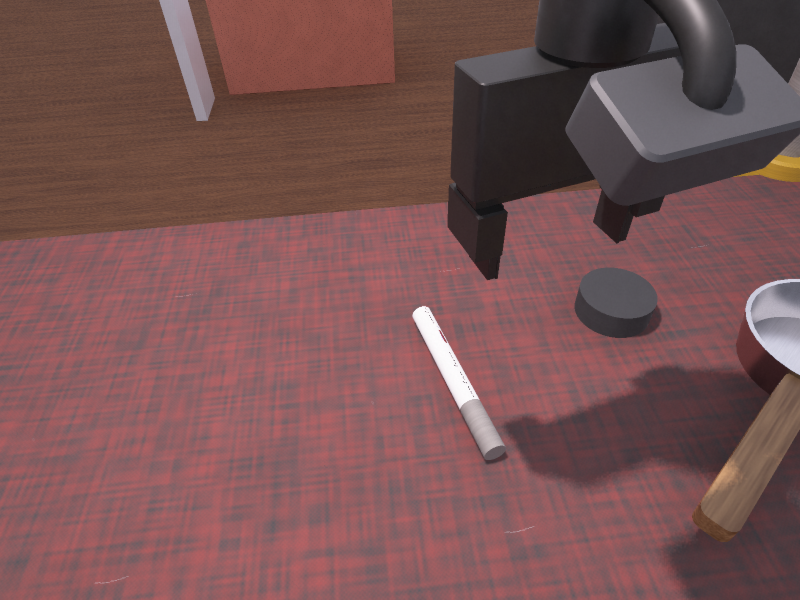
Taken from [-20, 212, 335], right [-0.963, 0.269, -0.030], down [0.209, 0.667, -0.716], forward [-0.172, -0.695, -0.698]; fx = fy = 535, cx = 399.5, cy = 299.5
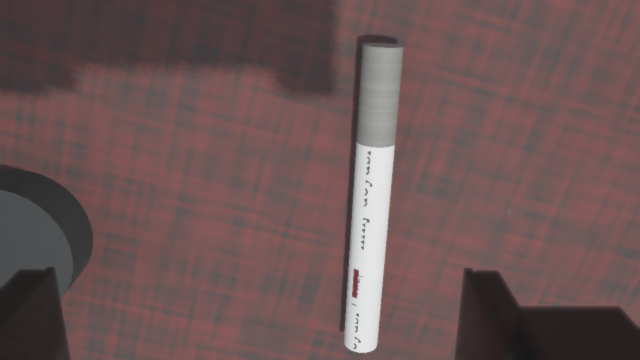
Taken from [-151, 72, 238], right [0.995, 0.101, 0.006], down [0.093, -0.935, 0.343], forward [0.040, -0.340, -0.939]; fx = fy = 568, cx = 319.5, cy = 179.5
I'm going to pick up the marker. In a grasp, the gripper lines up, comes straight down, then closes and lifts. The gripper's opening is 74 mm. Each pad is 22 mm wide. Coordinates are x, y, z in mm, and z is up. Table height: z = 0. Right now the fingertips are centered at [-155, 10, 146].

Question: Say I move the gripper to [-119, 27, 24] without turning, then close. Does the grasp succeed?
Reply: No
